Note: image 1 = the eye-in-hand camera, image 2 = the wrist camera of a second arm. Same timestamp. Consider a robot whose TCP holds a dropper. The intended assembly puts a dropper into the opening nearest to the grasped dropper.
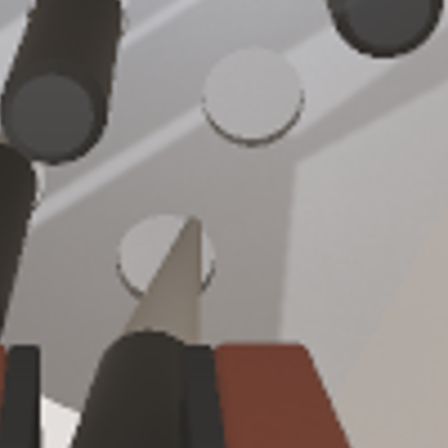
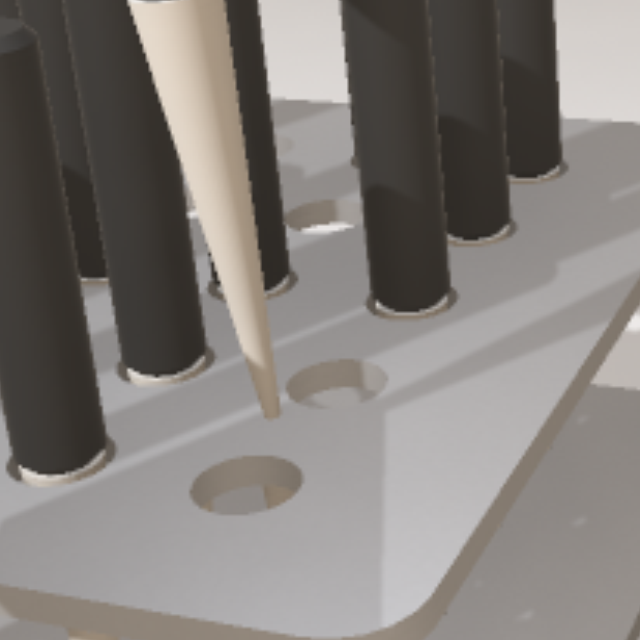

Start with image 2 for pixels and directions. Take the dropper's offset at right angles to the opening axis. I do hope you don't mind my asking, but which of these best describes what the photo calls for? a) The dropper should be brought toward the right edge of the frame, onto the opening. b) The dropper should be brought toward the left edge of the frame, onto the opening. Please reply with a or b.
b
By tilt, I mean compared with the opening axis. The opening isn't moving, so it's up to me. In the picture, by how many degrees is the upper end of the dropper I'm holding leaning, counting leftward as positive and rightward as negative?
5°
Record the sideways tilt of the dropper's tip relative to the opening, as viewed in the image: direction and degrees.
Right, 5°
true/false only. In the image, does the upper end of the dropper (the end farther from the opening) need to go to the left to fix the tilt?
false
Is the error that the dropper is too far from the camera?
Yes
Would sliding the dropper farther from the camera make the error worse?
Yes
